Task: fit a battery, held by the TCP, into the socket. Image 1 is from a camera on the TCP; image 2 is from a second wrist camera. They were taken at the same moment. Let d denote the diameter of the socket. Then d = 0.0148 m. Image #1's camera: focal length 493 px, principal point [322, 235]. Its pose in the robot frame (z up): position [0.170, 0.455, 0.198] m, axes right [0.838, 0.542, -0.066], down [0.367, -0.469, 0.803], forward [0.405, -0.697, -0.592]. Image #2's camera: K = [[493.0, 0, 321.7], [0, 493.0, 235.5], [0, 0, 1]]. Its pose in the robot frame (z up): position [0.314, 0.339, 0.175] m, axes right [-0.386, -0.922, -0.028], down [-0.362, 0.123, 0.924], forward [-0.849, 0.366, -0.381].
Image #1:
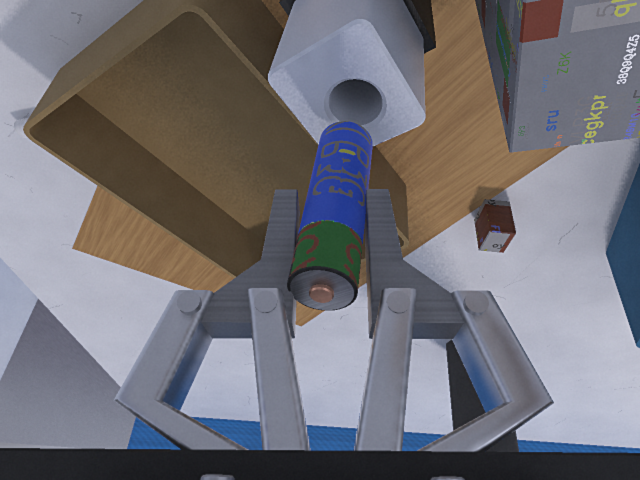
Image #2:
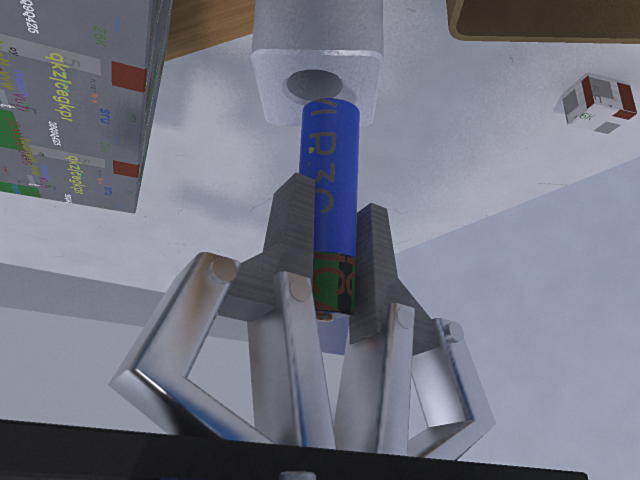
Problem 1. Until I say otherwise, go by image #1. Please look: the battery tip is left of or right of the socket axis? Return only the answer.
Left

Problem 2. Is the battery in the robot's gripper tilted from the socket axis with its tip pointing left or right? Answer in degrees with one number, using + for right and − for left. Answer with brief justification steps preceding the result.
Tip at [346, 143]
50 mm back along its center line: [321, 290]
If it were straight, that would be at [324, 297]
The difference has a component of 3.0 px left
At about 4.98 px/mm, that's 3.0 / 4.98 = 0.6 mm
Its tail end leans asin(0.6 / 50) = 1° that way, so its tip points right
Final answer: 1

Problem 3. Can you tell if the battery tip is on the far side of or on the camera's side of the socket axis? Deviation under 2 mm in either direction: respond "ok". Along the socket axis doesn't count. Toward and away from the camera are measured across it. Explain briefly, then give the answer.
Image #1: tip at [346, 143], socket at [355, 105]
Image #2: tip at [331, 111], socket at [314, 89]
Let g be the gap along the axis, d the offset away from image #1's camera, and s the offset to the right in image #1
s ≈ -1.0 mm
In image #1 it looks 9.9 mm out along the axis: 0.56 g + 0.83 d + 0.01 s = 9.9
In image #2 it looks 5.2 mm out along the axis: 0.84 g - 0.45 d - 0.32 s = 5.2
Solving: g = 9.0 mm, d = 5.9 mm
Final answer: Far side

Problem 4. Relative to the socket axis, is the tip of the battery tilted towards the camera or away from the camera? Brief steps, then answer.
If it were straight, the battery would be seen about 38° from end-on
It's seen about 36° from end-on
Its tail end leans 38 - 36 = 2° towards the camera, so its tip points away from the camera
Final answer: Away
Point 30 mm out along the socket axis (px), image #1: [345, 180]
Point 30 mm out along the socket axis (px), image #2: [310, 196]
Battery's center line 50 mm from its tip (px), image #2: [321, 315]
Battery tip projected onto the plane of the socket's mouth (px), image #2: [331, 80]
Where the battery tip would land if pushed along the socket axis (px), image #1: [348, 123]

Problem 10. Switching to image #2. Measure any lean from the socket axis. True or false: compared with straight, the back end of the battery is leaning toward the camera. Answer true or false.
false
